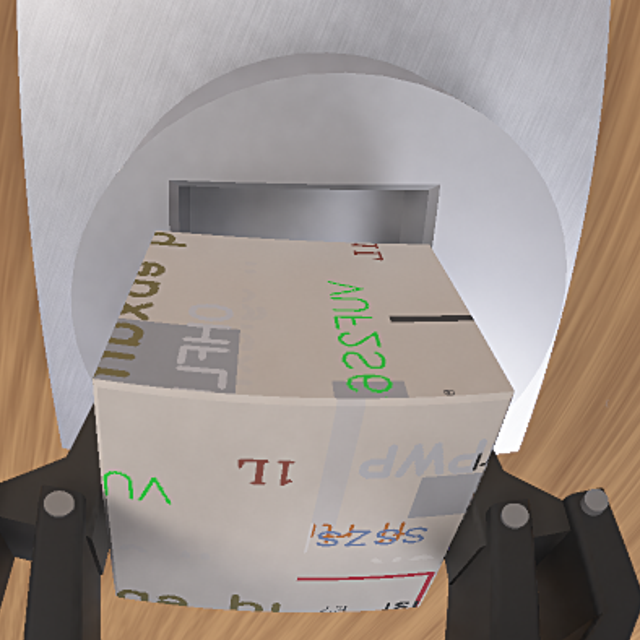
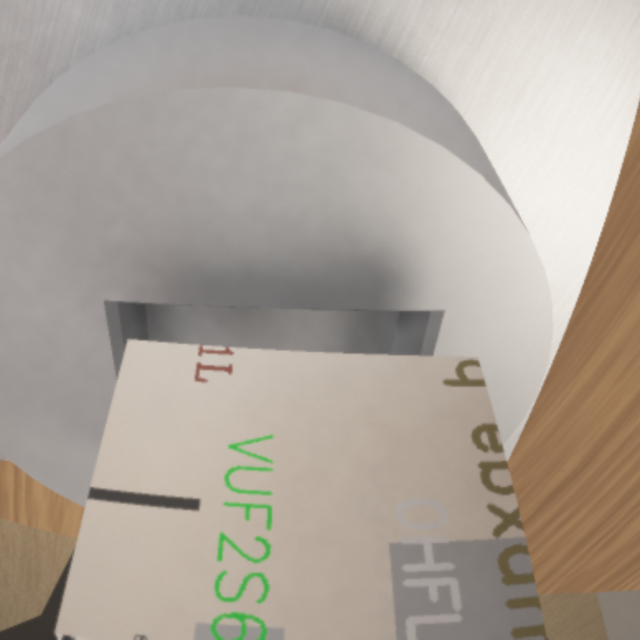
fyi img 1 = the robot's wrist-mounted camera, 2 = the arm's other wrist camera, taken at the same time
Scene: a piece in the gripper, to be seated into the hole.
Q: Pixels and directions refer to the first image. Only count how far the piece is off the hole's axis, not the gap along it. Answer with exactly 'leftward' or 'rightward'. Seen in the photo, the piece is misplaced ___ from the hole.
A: leftward
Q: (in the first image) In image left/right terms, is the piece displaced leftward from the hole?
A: Yes
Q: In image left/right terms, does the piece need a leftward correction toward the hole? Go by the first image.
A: No
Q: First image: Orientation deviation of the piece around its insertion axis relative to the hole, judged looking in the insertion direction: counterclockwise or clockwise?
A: clockwise
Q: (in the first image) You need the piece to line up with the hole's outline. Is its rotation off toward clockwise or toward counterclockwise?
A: It's off toward clockwise.
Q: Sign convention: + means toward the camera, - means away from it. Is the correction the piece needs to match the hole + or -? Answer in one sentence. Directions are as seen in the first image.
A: The correction is +.
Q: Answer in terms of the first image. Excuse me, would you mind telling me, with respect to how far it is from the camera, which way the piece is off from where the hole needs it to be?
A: Too far from the camera
